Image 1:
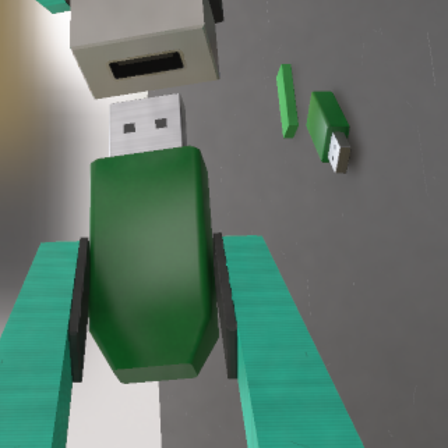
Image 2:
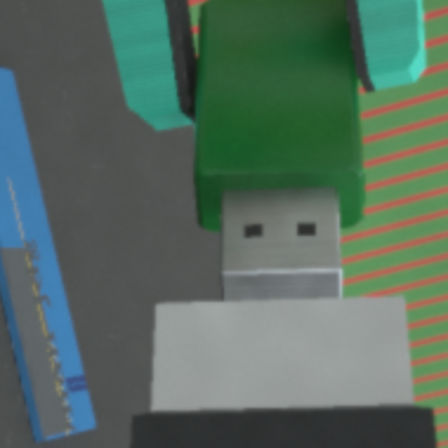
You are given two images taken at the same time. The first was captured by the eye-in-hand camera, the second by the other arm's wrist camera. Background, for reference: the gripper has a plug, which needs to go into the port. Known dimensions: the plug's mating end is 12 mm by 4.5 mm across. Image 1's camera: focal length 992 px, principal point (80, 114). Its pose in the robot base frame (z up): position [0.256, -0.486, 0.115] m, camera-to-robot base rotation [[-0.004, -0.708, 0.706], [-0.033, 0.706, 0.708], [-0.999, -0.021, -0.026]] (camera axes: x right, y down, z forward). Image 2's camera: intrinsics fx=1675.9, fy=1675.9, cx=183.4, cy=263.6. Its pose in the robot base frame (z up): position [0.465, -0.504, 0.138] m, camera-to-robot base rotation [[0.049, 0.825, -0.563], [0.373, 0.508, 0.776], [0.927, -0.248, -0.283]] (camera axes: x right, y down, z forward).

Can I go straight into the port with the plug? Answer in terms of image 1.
Yes. It's lined up and straight, so guide it straight in.
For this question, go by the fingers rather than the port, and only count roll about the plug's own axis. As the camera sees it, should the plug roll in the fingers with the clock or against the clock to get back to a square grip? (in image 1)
with the clock
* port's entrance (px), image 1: (146, 65)
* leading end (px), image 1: (147, 105)
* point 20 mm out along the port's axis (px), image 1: (149, 163)
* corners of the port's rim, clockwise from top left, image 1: (108, 62), (178, 51), (184, 67), (115, 79)
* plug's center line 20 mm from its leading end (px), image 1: (150, 209)
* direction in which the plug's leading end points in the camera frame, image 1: [0.01, -0.82, 0.58]
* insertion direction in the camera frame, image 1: [0.01, -0.82, 0.58]
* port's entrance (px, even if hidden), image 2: (282, 350)
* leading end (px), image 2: (281, 287)
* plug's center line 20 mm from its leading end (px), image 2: (279, 149)
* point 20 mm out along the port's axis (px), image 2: (278, 203)
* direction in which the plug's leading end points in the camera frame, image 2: [-0.03, 0.73, -0.68]
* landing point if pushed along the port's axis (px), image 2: (282, 351)
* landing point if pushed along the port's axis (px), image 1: (146, 65)
